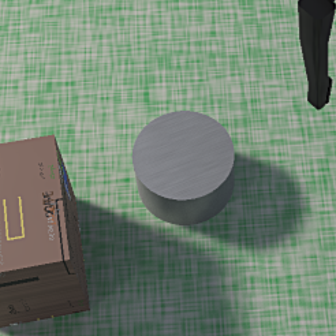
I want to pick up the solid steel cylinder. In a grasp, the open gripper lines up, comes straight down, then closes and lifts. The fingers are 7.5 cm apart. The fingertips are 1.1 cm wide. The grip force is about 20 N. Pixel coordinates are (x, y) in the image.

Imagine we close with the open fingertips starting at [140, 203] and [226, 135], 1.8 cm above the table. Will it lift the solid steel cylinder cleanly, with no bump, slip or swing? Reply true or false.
true
